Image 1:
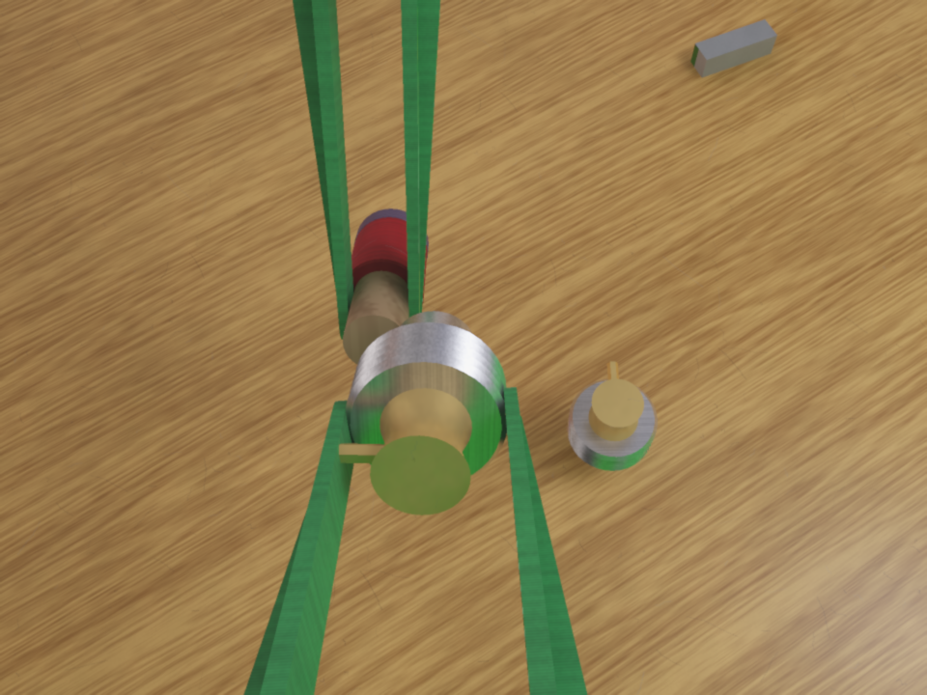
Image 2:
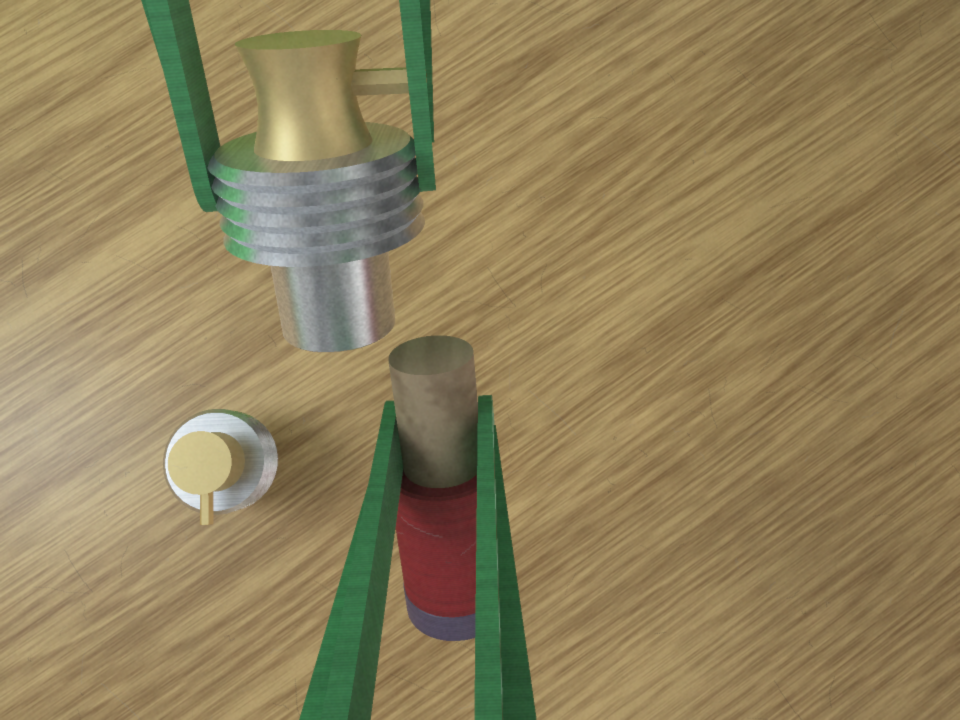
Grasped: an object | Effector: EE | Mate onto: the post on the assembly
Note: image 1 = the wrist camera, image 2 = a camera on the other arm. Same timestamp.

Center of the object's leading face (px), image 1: (434, 347)
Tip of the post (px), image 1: (374, 343)
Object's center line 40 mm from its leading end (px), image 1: (423, 445)
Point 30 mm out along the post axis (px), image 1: (362, 411)
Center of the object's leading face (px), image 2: (339, 326)
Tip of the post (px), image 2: (430, 354)
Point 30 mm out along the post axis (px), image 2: (414, 203)
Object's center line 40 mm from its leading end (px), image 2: (307, 103)
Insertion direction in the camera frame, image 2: [0.07, 0.88, 0.47]
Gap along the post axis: 9.0 mm
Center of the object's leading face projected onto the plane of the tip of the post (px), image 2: (346, 369)
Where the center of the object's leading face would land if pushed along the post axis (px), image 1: (435, 329)
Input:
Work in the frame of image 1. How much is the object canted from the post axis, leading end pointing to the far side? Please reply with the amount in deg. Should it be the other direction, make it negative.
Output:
1
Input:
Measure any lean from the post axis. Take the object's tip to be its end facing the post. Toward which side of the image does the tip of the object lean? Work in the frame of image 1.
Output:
Right
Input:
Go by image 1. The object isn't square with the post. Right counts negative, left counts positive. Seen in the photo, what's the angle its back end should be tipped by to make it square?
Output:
-2°
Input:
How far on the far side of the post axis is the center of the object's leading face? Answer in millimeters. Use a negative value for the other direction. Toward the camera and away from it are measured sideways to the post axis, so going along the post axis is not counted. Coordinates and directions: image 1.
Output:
-6.1
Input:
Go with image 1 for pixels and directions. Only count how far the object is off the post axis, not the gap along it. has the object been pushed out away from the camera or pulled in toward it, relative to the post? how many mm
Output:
pulled in toward the camera, 6.1 mm
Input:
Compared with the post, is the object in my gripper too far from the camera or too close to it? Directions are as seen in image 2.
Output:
It's too close to the camera.
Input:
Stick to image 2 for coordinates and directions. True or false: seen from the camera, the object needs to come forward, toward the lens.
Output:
False
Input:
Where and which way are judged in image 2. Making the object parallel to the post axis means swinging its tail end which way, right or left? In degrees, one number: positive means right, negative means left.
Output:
-1
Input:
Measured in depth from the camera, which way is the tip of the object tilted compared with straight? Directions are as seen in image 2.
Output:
Away from the camera
